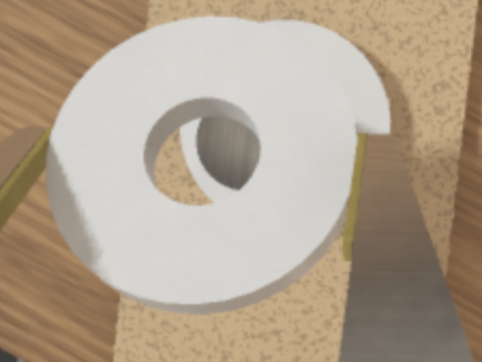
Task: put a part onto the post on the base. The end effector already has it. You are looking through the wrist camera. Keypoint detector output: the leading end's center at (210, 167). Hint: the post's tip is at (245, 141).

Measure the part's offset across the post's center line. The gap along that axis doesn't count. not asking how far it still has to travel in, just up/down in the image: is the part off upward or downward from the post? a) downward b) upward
a
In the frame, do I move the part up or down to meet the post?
up
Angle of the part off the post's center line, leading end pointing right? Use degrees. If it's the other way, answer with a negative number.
-1.8
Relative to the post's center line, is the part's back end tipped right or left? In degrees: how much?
Right, 1.8 degrees
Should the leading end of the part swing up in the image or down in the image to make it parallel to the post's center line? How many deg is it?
Up, 27.2 degrees
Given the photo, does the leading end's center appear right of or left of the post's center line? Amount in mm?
Left, 3.6 mm
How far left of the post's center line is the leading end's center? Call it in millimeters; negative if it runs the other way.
3.6
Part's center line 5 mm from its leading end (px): (205, 156)
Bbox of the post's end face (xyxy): [196, 92, 294, 190]
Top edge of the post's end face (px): (244, 92)
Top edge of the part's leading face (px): (221, 38)
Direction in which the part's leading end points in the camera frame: [0.00, 0.41, 0.91]
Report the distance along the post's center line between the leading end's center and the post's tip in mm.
Hard to tell from nearly end-on: probably 1 to 20 mm. A look from the side would help.
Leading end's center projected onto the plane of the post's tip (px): (226, 159)
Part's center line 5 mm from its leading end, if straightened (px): (203, 170)
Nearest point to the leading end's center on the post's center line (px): (230, 147)
